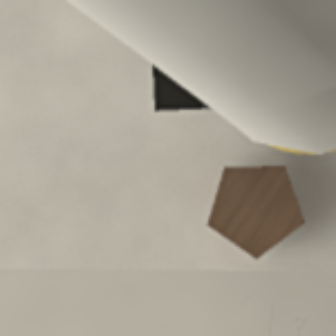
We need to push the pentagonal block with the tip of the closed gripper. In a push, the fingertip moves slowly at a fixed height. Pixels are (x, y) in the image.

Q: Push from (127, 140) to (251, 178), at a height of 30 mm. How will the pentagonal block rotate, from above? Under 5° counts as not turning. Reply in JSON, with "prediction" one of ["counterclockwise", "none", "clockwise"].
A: {"prediction": "clockwise"}
